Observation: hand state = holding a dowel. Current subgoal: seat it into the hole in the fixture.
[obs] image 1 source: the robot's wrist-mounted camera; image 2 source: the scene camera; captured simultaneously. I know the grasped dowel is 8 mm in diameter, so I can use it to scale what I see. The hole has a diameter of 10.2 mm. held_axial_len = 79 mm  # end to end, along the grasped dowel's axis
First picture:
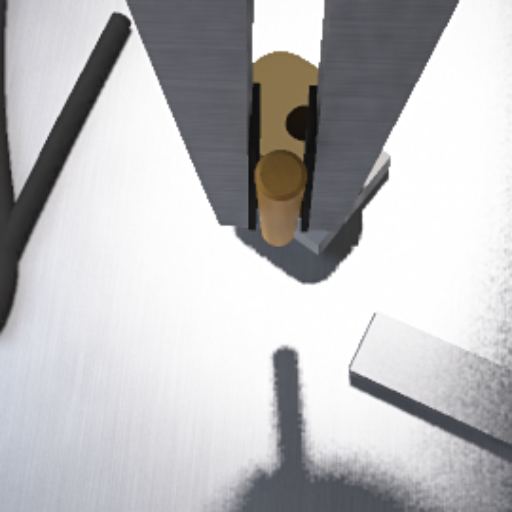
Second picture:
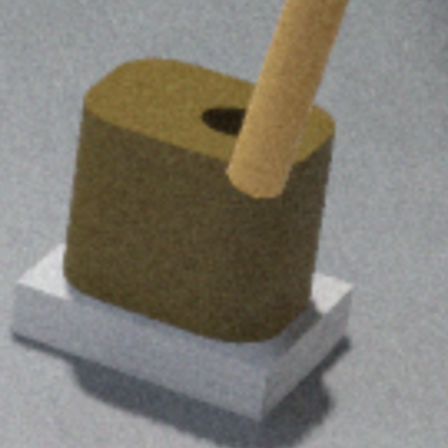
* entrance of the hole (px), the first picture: (305, 123)
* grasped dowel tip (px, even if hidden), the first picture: (278, 229)
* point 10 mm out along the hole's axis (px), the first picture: (303, 104)
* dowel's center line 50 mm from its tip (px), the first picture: (279, 200)
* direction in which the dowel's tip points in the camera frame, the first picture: [0.04, 0.09, 1.00]
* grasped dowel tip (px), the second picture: (254, 182)
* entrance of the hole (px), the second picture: (235, 121)
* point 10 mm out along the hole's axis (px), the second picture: (244, 61)
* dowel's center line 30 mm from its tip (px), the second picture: (310, 21)
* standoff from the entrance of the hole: 5.7 mm
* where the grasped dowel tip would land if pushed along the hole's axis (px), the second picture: (249, 218)
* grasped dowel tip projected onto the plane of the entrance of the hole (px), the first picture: (279, 238)
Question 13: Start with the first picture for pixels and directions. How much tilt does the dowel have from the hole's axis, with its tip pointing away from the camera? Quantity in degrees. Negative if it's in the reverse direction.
15
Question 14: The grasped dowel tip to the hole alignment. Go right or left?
right
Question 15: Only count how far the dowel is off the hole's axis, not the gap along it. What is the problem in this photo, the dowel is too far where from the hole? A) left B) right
A
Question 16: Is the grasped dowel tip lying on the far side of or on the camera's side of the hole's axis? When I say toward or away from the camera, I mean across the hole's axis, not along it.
camera's side
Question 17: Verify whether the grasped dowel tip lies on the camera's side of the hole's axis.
yes
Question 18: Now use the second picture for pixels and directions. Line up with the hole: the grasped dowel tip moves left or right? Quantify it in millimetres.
left, 3.8 mm
